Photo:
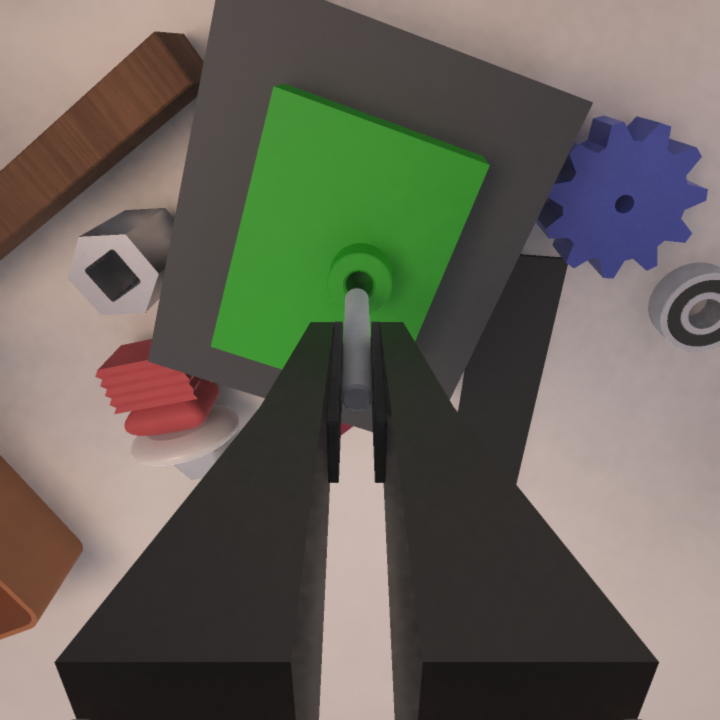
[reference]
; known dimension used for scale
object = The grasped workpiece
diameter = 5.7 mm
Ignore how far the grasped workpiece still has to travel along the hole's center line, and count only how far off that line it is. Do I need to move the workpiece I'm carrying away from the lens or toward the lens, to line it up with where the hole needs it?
I need to move it toward the lens.

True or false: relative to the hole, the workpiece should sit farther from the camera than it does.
False

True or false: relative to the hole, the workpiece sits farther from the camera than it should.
True

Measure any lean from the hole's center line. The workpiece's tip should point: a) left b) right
b
